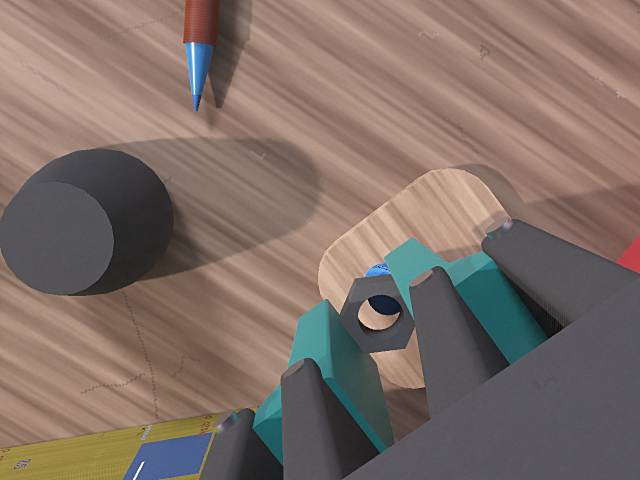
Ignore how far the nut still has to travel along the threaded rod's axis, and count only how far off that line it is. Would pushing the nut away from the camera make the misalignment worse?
Yes
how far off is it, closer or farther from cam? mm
farther, 1.9 mm
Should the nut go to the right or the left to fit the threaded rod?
It should go to the right.
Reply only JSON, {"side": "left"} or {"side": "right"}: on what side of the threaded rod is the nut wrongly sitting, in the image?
{"side": "left"}
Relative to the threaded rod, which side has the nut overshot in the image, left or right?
Left
